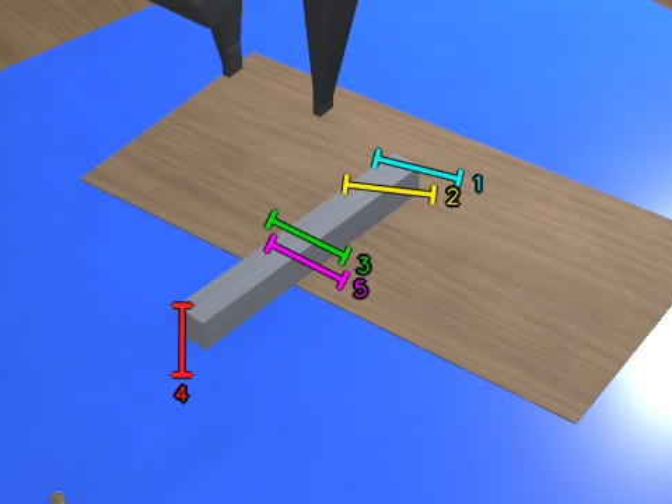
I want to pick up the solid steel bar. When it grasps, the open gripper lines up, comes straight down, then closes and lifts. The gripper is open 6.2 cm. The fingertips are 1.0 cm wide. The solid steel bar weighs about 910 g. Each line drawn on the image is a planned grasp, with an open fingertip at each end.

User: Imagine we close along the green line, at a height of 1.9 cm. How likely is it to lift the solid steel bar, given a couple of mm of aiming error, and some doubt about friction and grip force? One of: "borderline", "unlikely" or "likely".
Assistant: likely
